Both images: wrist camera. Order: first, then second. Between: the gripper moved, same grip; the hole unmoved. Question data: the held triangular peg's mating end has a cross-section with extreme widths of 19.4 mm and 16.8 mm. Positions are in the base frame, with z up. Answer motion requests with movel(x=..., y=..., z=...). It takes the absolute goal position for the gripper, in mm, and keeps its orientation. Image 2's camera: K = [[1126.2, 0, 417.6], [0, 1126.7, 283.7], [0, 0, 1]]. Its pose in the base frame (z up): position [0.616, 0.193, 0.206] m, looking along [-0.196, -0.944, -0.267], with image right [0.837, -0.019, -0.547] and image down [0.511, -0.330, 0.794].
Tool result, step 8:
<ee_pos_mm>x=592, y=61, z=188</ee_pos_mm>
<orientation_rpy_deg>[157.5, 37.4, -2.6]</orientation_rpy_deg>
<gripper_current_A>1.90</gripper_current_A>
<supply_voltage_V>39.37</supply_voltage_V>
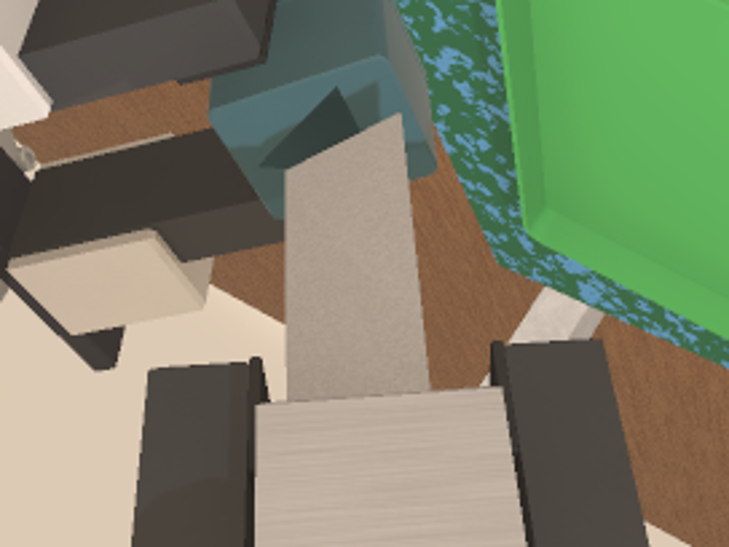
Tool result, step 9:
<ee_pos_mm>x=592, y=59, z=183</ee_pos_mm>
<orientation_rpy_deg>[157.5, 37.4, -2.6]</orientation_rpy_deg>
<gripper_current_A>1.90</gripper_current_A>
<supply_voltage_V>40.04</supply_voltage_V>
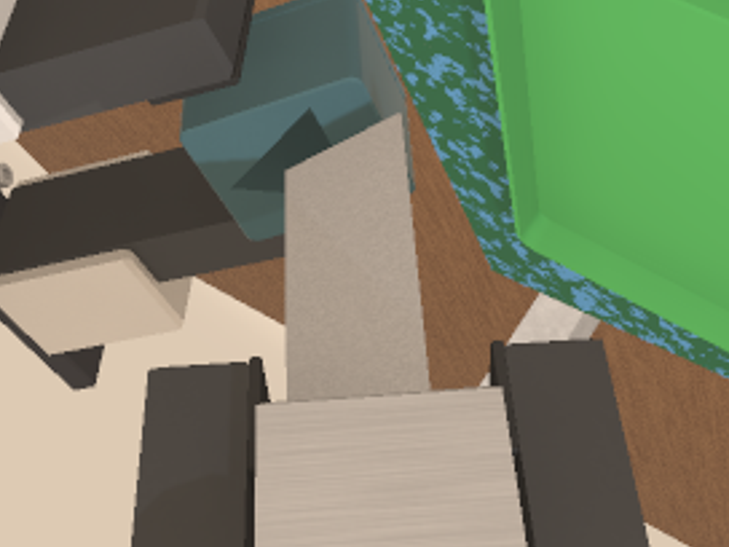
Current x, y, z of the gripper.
x=592, y=59, z=183
